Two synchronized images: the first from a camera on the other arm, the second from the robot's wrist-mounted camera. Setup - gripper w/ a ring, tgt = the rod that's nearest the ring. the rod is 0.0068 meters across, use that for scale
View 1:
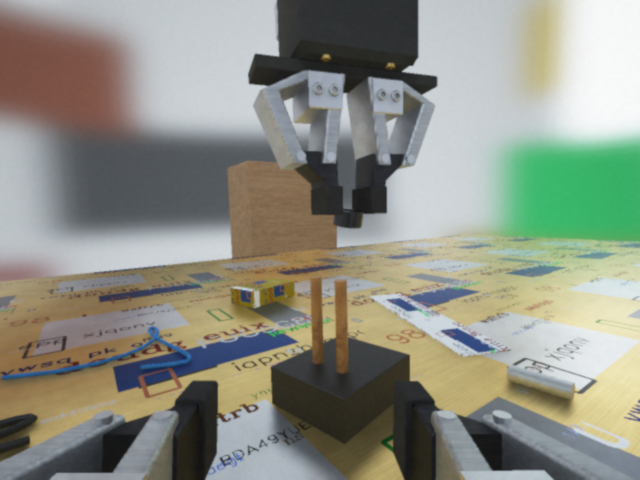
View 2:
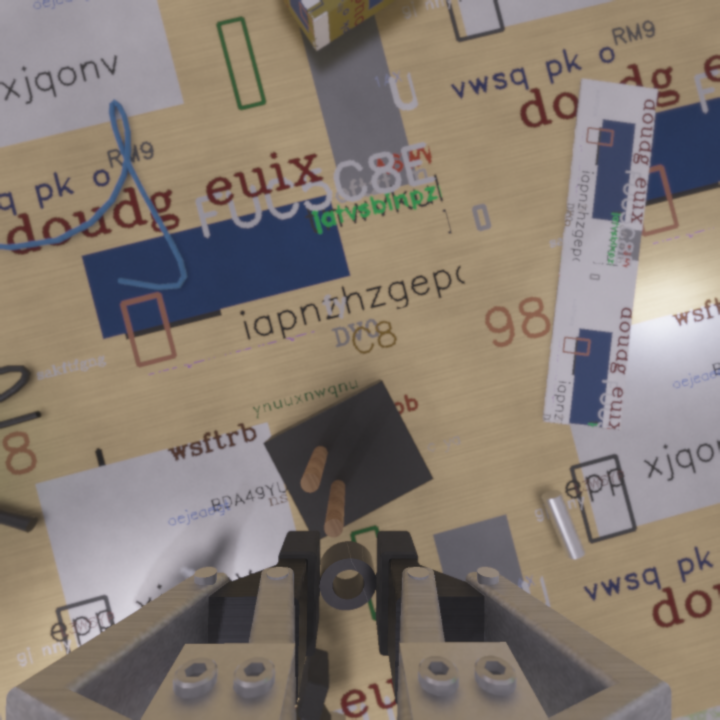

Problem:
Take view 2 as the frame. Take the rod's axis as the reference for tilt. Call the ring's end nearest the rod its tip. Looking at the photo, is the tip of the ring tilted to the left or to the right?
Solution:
To the left.
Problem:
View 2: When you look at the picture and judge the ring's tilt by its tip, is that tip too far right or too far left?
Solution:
The tip is too far left.
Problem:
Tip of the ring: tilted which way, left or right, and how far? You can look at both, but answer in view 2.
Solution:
5° to the left
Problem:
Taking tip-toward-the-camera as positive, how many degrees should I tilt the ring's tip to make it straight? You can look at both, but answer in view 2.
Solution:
-9 degrees
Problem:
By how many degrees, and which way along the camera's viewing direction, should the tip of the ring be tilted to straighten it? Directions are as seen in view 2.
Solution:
9° away from the camera
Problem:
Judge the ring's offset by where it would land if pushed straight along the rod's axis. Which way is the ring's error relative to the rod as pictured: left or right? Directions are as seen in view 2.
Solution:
Right
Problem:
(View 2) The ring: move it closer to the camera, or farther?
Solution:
Farther
